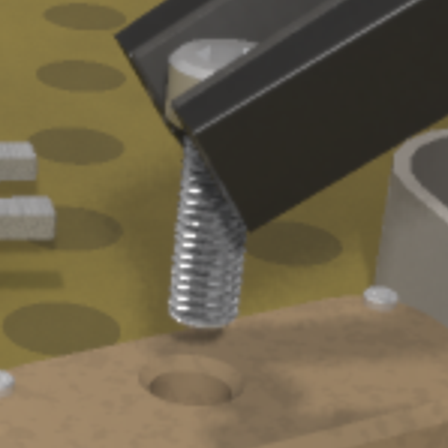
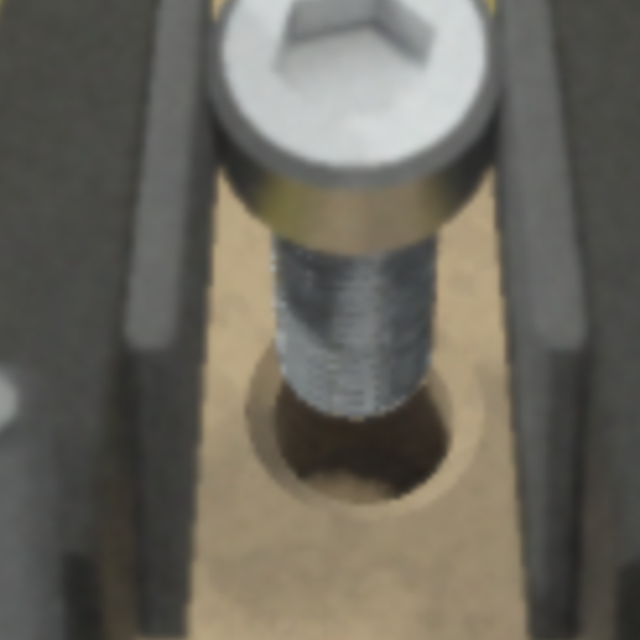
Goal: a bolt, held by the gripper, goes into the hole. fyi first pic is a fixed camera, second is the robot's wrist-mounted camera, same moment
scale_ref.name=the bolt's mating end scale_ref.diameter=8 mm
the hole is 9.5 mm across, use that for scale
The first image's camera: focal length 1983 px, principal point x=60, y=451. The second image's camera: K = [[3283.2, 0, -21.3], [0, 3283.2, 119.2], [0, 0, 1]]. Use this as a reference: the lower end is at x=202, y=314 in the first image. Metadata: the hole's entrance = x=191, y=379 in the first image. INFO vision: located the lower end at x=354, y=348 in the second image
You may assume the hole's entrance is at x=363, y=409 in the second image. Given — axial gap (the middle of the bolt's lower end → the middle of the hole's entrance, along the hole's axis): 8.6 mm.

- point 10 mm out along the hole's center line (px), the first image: x=199, y=301
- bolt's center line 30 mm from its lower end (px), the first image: x=229, y=58
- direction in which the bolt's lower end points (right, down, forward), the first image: [-0.05, 0.86, 0.51]
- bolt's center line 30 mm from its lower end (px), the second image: x=353, y=53
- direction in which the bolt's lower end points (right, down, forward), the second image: [0.10, 0.47, 0.88]
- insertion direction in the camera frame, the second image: [0.10, 0.47, 0.88]
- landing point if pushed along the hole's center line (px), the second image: x=355, y=416
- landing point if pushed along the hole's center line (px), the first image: x=196, y=381
